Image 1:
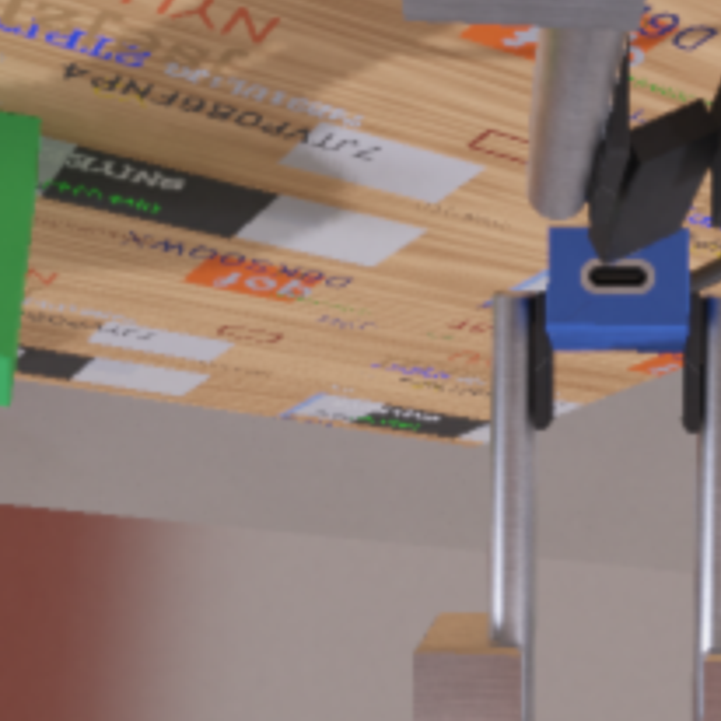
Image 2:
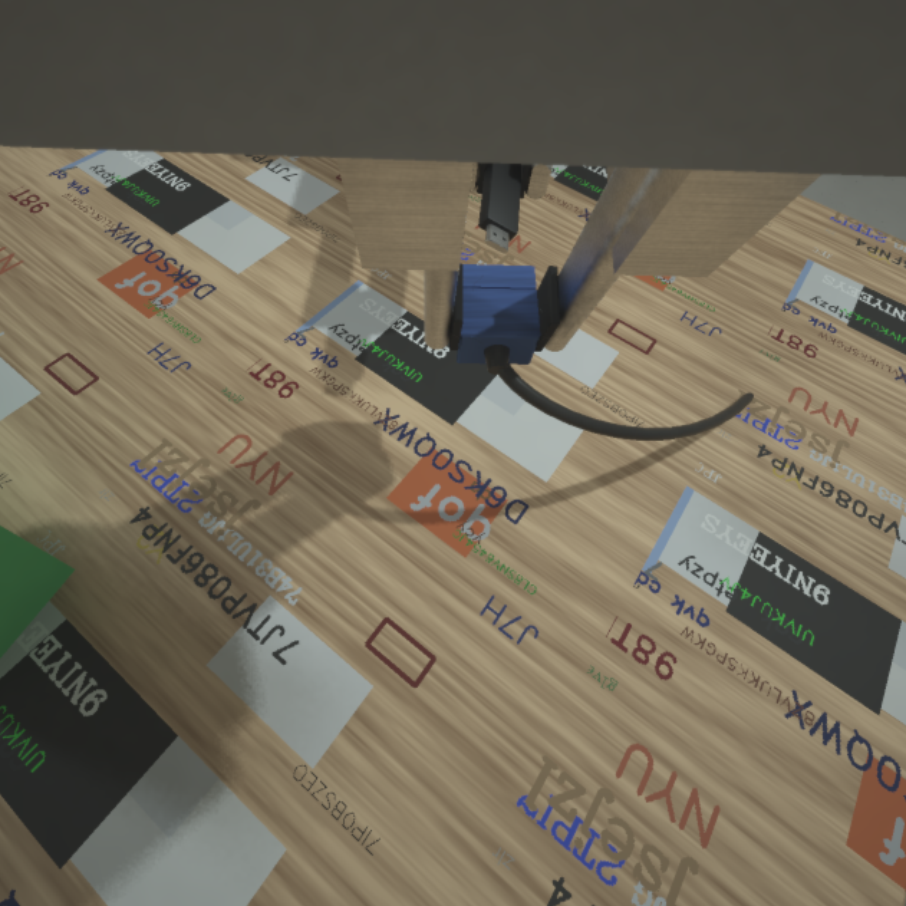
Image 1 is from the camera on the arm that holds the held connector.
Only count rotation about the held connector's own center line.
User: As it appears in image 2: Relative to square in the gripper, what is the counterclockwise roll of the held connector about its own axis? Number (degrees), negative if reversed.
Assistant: -28
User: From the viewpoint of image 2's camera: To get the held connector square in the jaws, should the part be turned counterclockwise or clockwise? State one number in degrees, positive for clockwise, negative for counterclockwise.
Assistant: -28
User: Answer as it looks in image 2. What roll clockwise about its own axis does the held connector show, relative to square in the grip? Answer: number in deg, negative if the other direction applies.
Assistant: 28
